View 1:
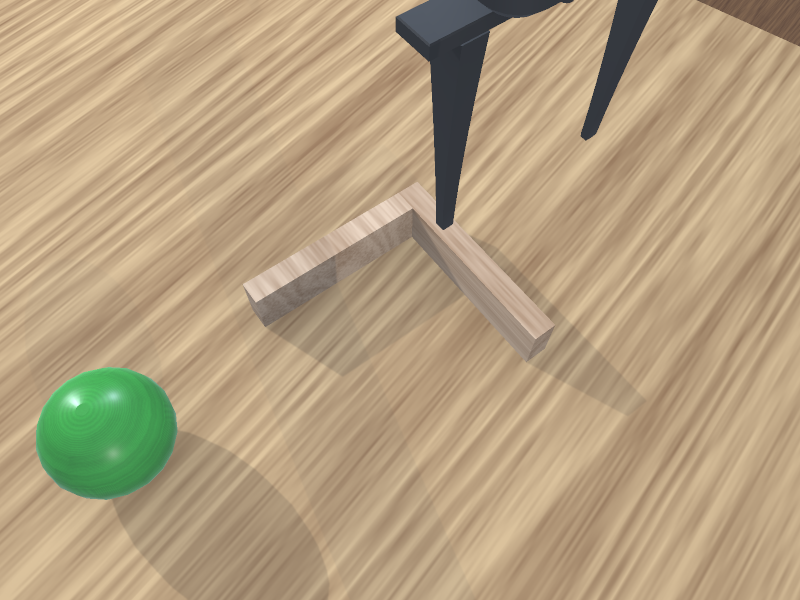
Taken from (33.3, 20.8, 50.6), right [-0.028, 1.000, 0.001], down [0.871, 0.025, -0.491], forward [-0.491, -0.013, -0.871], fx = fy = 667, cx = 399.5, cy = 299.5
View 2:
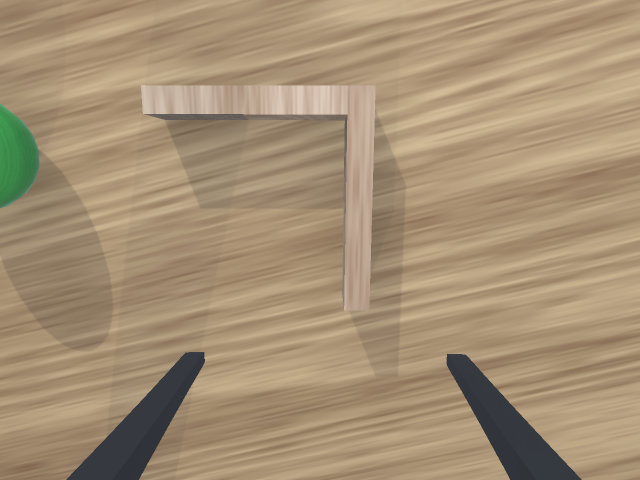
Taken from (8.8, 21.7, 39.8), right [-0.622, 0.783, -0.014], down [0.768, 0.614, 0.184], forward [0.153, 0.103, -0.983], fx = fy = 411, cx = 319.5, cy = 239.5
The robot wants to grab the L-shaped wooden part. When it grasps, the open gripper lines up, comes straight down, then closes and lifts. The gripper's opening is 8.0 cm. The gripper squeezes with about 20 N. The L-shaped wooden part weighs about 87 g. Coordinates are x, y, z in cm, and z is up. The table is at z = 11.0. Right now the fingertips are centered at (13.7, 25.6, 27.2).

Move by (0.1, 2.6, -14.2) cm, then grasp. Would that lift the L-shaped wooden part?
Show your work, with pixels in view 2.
Open fingertips: (295, 283) and (413, 283)
Their height above the table: 2.0 cm
Way in: clear.
The fingers overlap it by 1.4 cm from their tips.
Width at the pads: 1.5 cm
Once gripped, the pads press on it head-on.
Weight: about 87 g
Center of mass: (307, 156), 9.1 cm horizontally from the middle of where it's gripped
The pads can hold that.
Answer: Yes.

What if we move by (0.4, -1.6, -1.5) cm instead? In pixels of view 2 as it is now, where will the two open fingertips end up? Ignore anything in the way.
(173, 319) and (392, 321)

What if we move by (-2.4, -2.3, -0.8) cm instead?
(198, 255) and (436, 256)
